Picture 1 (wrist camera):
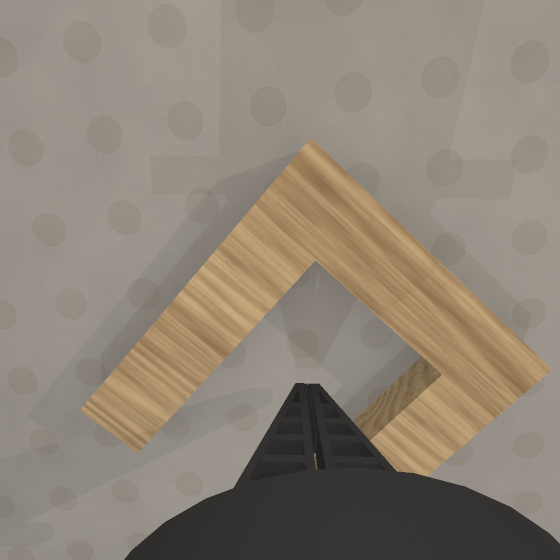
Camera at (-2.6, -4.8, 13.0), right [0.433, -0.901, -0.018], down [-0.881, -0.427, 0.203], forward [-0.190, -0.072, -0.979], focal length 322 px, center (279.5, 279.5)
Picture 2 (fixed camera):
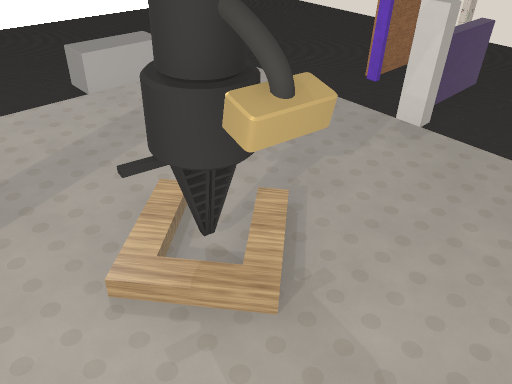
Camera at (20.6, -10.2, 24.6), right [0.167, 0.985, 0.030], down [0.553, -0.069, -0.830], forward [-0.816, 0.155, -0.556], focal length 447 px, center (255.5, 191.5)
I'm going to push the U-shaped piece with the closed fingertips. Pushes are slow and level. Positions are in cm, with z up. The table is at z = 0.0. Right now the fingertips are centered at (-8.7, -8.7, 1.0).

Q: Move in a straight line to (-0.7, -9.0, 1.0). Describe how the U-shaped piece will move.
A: It slides along with almost no turn.
